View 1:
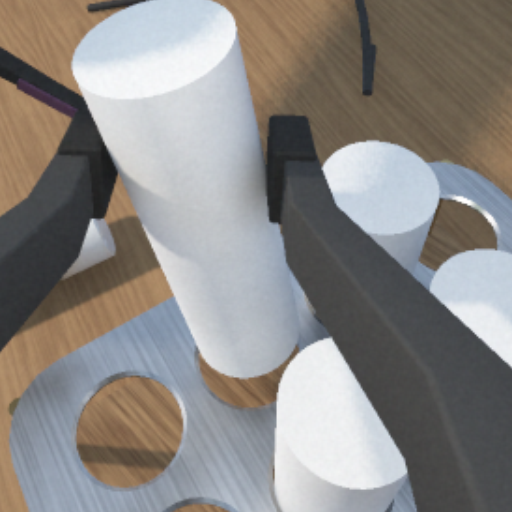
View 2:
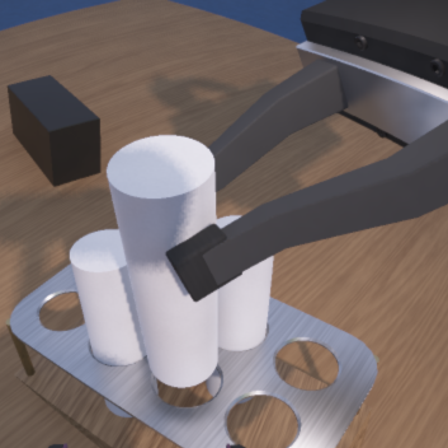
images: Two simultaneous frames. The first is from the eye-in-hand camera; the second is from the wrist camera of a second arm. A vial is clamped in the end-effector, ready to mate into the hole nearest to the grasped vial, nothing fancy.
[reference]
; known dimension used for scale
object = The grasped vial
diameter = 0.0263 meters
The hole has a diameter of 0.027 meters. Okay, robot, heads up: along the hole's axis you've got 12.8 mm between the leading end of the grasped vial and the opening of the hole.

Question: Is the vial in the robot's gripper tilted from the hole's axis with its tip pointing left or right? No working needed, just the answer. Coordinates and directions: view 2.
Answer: right
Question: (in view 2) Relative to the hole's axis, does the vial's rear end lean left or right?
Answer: left
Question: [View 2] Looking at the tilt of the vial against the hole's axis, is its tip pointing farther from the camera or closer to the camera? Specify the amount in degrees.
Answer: 9° farther
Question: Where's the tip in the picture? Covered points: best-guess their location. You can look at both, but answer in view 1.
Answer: (248, 330)
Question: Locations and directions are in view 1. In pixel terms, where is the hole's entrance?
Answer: (249, 354)
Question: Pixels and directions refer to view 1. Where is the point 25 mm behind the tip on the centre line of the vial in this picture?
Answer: (229, 273)
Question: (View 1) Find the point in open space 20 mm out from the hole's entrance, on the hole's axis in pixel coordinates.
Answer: (247, 321)
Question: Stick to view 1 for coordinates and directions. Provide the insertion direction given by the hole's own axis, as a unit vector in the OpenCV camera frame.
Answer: [0.06, 0.64, 0.76]
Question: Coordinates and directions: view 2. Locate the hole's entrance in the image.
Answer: (186, 378)
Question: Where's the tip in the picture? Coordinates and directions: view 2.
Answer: (183, 358)
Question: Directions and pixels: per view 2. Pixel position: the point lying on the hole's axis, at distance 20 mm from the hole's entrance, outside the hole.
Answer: (185, 344)
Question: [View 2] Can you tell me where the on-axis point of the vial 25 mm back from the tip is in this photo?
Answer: (178, 318)
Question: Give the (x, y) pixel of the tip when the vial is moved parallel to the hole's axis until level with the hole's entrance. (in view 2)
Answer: (184, 379)
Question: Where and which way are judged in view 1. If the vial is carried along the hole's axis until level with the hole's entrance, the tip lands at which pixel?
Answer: (249, 351)
